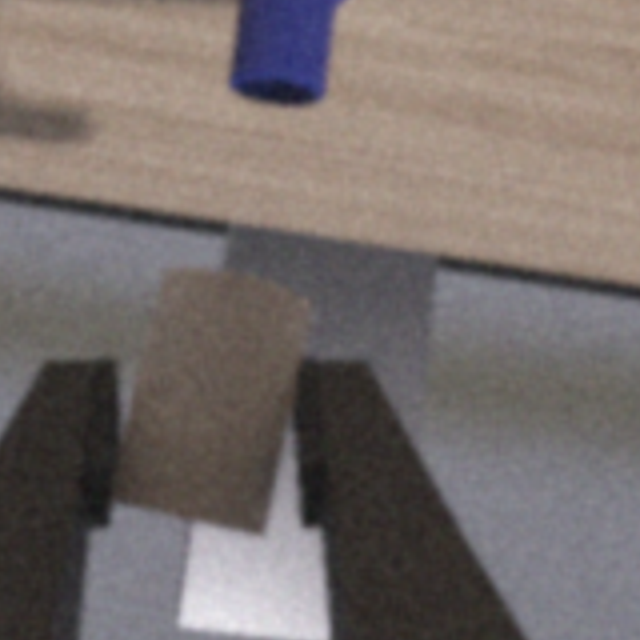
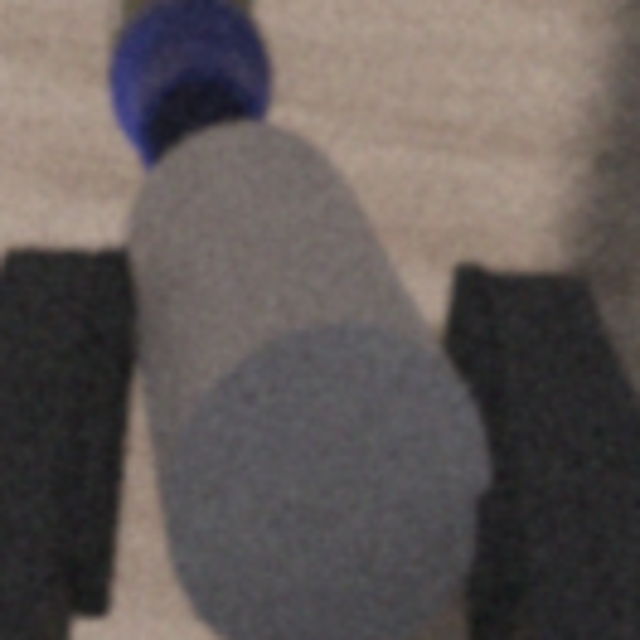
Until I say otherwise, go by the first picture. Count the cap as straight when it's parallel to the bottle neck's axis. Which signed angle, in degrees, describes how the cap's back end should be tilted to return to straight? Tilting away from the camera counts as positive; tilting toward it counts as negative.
+4.5°
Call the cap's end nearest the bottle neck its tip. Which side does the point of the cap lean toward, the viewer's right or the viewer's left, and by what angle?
The viewer's right, 5.1°
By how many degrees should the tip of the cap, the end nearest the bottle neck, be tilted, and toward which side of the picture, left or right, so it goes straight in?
5.1° to the left
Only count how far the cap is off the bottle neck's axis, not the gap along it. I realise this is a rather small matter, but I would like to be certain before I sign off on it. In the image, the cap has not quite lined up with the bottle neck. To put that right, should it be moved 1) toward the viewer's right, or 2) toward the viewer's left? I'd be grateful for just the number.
1
